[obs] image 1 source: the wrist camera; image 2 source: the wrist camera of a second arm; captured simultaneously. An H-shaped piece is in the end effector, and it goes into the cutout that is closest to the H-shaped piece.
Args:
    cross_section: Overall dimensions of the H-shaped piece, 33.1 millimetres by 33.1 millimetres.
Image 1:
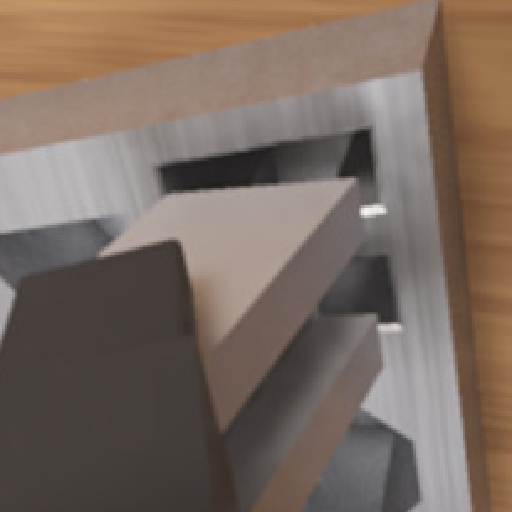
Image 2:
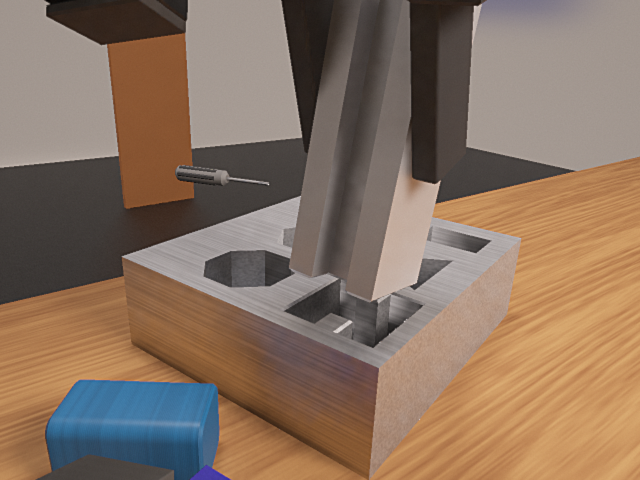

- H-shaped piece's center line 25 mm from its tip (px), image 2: (367,209)
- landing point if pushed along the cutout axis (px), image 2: (351,308)
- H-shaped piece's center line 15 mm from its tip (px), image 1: (242,319)
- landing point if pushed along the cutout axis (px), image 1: (290,244)
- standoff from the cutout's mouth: 12.0 mm
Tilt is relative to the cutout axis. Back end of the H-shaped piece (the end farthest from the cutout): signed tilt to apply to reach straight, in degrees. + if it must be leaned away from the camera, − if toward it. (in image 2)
-8°
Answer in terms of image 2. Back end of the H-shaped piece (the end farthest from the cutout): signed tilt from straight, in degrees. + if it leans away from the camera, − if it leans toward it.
8°
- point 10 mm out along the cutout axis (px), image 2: (356,281)
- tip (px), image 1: (277,276)
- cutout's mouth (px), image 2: (354,306)
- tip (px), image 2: (353,278)
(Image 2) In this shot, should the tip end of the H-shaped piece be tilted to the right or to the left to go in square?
It should be tilted to the right.
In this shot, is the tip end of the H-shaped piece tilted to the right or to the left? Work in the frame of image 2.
It's tilted to the left.
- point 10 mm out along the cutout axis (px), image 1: (266,273)
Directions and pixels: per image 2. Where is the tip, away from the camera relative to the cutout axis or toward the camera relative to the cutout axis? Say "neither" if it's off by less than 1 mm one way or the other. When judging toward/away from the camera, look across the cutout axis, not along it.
toward
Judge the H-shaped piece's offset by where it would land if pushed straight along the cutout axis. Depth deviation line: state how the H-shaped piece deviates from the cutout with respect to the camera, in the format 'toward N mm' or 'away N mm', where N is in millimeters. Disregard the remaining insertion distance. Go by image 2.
toward 2.1 mm
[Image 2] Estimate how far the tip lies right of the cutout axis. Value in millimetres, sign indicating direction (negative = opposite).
-1.0
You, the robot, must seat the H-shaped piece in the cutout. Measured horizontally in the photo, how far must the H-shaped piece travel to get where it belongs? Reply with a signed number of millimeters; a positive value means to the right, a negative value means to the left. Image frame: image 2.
+1.0 mm
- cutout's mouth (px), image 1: (277,247)
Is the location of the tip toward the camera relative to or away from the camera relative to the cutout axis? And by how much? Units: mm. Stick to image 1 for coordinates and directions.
1.4 mm toward
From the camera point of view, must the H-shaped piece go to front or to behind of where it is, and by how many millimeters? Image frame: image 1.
To behind, 1.4 mm
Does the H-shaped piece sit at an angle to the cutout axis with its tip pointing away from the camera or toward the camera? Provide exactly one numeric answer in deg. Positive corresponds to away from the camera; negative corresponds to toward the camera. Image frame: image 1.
-3
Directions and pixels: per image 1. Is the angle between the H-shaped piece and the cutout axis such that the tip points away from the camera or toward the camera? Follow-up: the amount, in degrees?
3 degrees toward
